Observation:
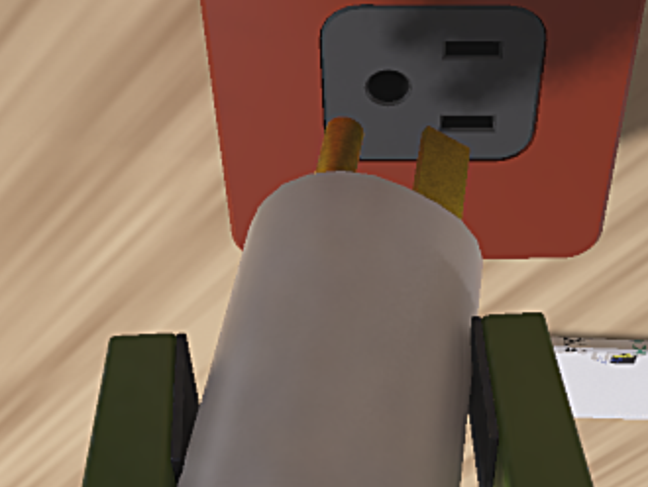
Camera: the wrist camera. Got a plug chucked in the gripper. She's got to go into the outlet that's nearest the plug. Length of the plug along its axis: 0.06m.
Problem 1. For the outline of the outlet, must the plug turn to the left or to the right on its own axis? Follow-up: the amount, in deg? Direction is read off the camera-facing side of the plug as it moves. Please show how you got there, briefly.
Across its tip, its midline runs from (329, 119) to (440, 178)
Matched to the outlet, that would run from (321, 143) to (450, 155)
So it's rolled about 30° to the right
=> Left, 30°

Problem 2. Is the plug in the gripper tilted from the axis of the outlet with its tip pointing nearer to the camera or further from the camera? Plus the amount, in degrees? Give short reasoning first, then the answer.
If it were straight, the plug would be seen about 43° from end-on
It's seen about 43° from end-on
Its tail end leans 43 - 43 = 0°
=> 0°

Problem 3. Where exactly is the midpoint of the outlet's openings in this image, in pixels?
(432, 88)

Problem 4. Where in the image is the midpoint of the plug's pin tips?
(385, 149)

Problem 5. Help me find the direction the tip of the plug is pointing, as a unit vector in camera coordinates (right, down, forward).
[0.08, -0.74, 0.66]

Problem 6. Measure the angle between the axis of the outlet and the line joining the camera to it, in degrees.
40°

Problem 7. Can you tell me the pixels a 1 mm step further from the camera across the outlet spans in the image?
5.8

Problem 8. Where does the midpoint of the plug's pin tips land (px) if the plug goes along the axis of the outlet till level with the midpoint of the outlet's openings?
(384, 85)

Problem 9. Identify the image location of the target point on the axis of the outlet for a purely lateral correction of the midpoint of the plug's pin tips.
(436, 151)

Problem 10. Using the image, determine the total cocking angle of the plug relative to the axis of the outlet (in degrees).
8°
